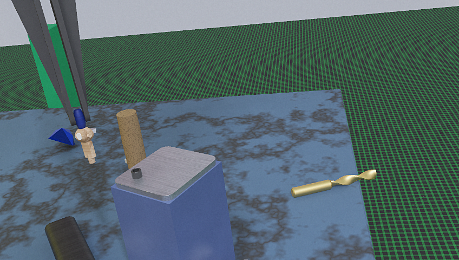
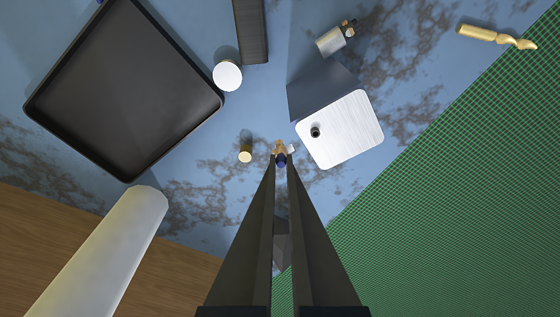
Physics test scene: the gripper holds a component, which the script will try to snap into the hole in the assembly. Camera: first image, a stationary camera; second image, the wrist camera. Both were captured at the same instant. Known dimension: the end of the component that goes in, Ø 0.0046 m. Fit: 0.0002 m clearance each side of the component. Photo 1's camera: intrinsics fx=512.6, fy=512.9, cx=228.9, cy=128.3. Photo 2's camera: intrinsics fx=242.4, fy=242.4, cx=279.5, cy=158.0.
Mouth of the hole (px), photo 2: (315, 134)
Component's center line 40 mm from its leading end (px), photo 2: (281, 164)
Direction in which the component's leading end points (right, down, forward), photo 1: [0.19, 0.93, 0.30]
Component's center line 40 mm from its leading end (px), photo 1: (77, 111)
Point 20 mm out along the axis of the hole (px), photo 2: (319, 145)
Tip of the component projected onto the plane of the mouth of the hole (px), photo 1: (97, 181)
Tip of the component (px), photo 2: (280, 142)
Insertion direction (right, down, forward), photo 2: [-0.02, -0.53, 0.85]
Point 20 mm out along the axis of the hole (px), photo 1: (130, 147)
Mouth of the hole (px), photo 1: (135, 170)
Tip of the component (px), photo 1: (92, 162)
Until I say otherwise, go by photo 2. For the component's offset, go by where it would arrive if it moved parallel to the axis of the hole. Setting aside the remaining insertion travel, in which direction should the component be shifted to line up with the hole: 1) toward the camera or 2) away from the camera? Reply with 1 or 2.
2
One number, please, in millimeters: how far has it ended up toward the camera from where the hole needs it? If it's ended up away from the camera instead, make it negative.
+7 mm
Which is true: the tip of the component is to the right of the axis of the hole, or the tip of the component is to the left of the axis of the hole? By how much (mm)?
Left, 29 mm
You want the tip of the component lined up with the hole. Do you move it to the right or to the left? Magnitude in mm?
Right, 29 mm
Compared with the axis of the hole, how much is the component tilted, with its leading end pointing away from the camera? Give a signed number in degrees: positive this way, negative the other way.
8
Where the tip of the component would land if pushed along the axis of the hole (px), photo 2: (280, 133)
